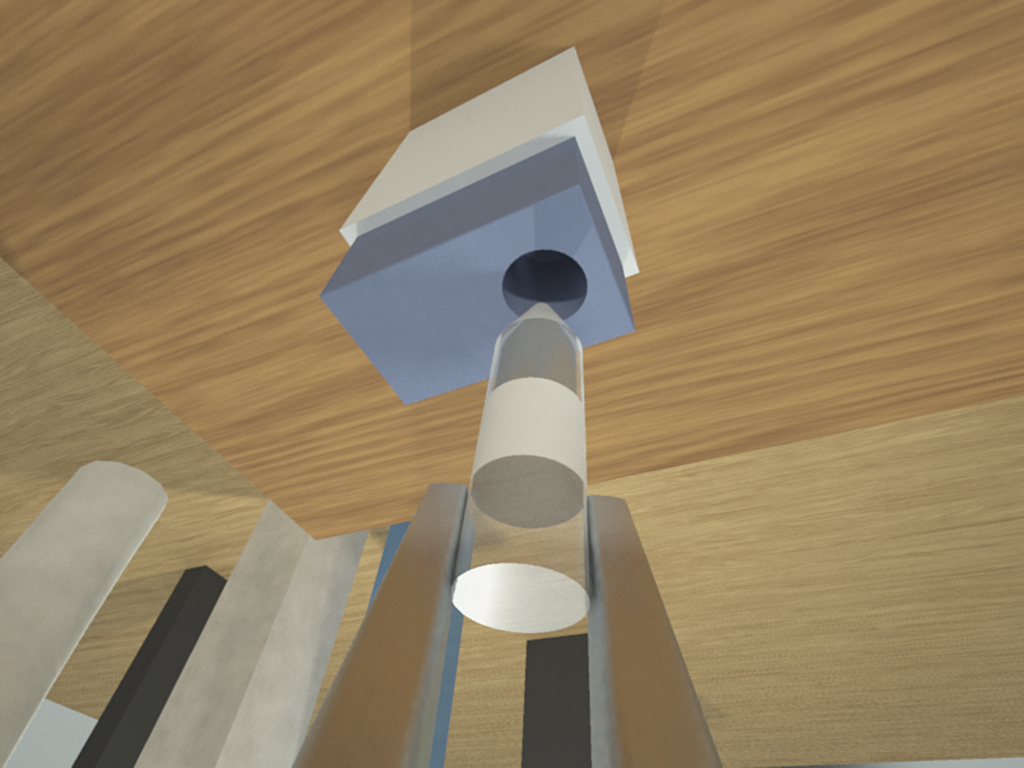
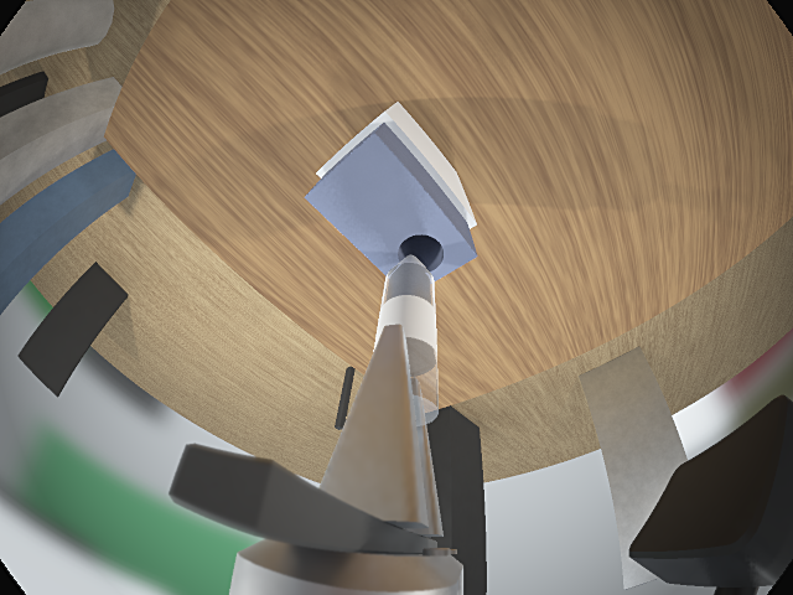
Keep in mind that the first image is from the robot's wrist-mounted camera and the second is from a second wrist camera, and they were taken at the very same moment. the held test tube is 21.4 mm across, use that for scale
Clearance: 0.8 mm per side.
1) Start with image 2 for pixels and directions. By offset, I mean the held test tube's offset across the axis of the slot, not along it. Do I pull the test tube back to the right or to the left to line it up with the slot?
right

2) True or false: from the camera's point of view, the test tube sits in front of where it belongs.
False

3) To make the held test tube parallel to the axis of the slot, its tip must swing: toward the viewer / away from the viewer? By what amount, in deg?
1° toward

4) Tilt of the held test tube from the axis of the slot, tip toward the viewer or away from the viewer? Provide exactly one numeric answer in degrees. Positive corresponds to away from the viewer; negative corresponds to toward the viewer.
1
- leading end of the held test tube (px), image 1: (541, 311)
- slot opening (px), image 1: (544, 288)
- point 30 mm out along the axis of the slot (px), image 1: (542, 357)
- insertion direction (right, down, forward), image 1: [0.06, -0.65, 0.76]
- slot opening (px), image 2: (420, 254)
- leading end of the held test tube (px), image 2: (410, 259)
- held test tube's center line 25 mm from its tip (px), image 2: (409, 291)
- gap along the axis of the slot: 3.6 mm
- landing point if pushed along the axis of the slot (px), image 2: (411, 255)
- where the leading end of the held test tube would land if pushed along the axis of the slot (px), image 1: (541, 304)

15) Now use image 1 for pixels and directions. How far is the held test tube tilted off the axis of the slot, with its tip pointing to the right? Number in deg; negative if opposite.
1

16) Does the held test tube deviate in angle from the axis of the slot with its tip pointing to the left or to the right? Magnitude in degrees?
1° right

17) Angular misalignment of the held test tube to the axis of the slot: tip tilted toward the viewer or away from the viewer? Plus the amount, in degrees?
0°
